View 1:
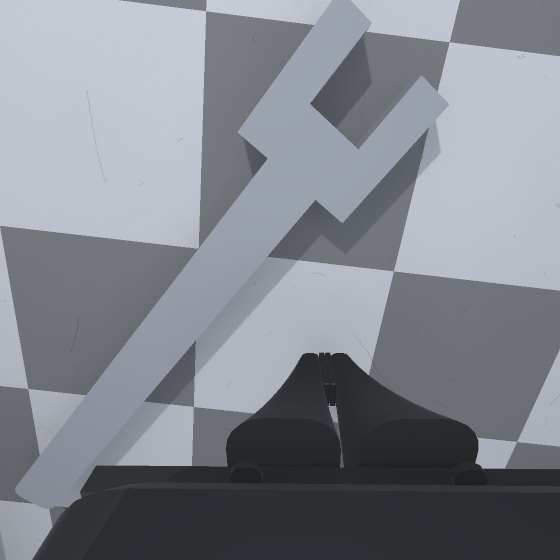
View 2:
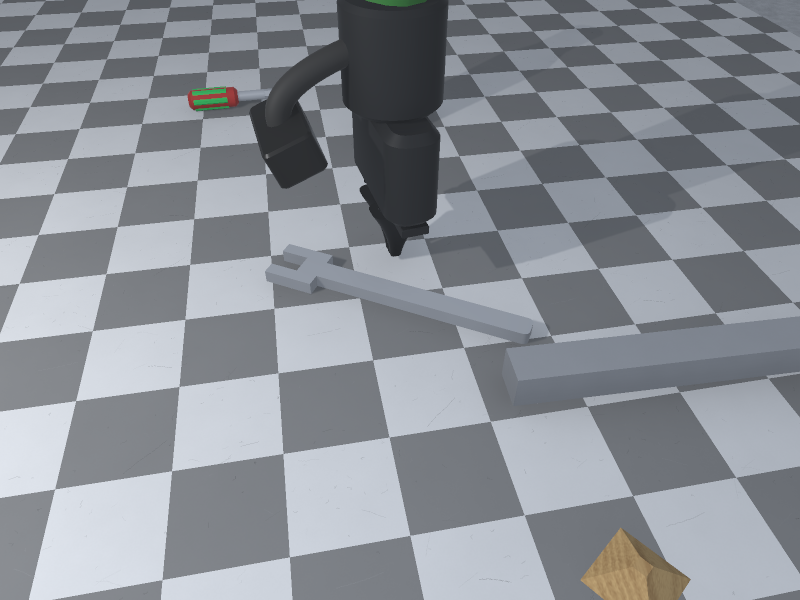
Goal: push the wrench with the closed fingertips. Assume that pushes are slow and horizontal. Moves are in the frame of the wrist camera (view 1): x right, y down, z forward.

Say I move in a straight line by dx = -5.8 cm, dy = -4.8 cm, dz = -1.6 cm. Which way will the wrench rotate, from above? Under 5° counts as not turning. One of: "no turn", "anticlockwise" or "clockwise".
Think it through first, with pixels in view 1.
The push goes from (324, 362) to (101, 186).
In view 1, it goes mostly left.
The center of mass is at (187, 307).
The push's line passes above the center of mass.
Pushing left, above the center of mass, turns it counterclockwise.
Answer: anticlockwise

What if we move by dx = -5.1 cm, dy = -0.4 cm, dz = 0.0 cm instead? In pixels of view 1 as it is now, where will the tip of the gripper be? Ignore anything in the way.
(154, 350)

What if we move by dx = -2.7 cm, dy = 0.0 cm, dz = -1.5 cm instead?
(224, 376)
